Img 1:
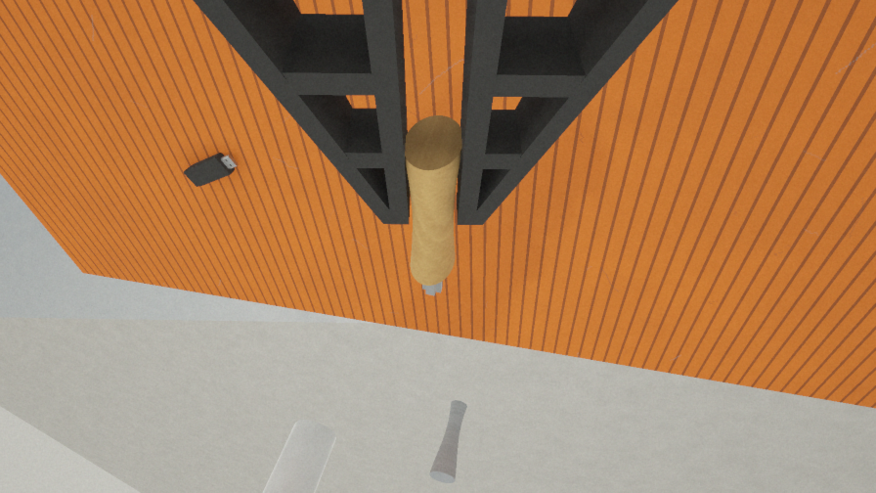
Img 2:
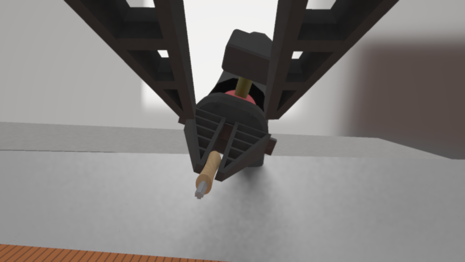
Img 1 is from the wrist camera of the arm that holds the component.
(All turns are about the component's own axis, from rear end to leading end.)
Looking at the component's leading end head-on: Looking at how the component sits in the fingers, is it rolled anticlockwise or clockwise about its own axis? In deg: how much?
14° anticlockwise
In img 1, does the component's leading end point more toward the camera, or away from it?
Away
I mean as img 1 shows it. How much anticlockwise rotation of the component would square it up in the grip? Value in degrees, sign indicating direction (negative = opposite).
14
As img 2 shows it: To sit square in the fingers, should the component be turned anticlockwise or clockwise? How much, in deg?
14° clockwise
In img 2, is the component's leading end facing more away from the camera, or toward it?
Toward
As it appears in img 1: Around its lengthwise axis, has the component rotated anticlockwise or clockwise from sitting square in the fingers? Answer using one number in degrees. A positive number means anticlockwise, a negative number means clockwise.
-14
